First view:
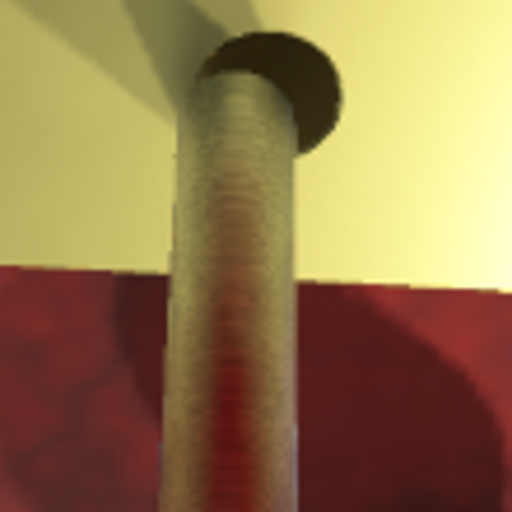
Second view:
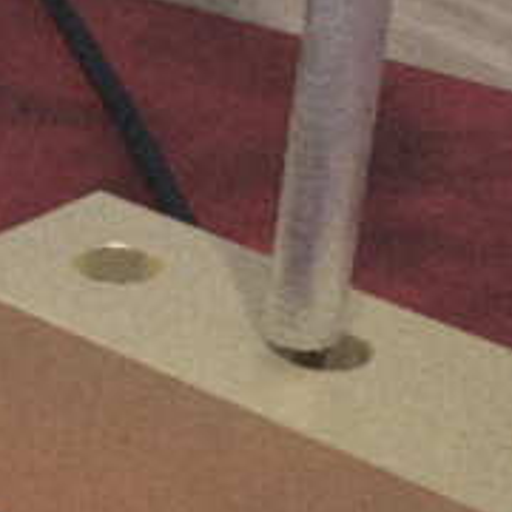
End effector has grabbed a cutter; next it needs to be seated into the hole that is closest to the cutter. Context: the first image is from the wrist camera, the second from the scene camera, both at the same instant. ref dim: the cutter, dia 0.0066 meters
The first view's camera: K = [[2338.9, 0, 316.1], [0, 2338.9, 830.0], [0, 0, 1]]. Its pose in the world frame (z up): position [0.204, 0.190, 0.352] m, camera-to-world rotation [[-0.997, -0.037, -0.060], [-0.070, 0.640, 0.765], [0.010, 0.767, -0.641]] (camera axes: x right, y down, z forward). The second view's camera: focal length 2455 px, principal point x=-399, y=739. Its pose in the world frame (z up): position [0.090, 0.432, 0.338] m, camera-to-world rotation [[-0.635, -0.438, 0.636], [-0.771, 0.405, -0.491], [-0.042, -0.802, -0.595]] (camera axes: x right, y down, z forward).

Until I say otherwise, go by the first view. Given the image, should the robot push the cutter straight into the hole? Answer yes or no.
No. Move the cutter 1.8 mm right and 0.9 mm toward the camera. Then slide it straight in.
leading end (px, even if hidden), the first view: x=236, y=116
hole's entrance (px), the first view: x=268, y=97
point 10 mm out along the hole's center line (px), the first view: x=268, y=203
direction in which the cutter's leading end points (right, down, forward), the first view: [-0.01, -0.77, 0.64]
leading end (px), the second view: x=301, y=339
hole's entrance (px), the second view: x=324, y=348
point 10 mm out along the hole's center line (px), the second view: x=340, y=242
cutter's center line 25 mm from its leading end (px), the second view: x=340, y=60
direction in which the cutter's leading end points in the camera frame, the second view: [0.04, 0.80, 0.60]
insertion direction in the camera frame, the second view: [0.04, 0.80, 0.60]
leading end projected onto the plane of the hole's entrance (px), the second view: x=300, y=345
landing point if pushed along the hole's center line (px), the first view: x=236, y=111

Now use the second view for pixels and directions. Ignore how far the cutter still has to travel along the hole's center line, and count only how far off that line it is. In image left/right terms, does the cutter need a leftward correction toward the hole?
No

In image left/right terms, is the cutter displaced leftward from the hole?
Yes
